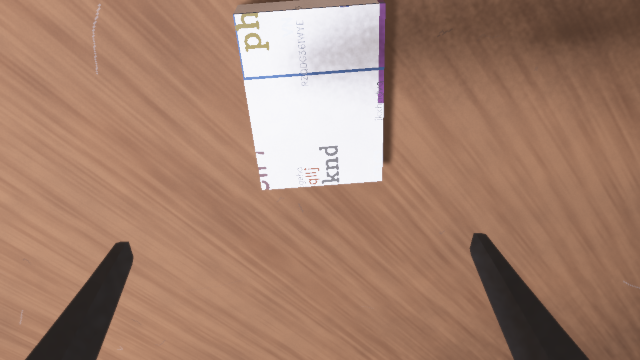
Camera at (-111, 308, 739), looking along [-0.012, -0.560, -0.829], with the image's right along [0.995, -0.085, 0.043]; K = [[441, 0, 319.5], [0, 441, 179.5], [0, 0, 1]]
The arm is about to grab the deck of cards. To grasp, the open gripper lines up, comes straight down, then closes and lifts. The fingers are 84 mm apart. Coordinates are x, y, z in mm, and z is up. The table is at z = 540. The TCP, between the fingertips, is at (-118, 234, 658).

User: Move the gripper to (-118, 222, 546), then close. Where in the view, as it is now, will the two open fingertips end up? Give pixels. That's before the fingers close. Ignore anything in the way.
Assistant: (214, 104) and (392, 101)

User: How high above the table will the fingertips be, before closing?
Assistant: 6 mm

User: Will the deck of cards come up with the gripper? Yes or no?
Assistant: Yes

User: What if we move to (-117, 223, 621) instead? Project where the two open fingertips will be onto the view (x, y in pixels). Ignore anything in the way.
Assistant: (181, 195) and (434, 190)

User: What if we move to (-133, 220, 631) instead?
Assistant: (124, 227) and (392, 221)

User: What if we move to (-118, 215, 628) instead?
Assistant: (179, 228) and (435, 222)

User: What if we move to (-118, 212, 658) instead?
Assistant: (157, 309) and (463, 299)

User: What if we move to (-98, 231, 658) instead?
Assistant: (216, 248) and (550, 240)

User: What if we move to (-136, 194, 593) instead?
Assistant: (168, 215) and (369, 211)

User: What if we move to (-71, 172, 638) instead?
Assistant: (333, 326) and (562, 319)
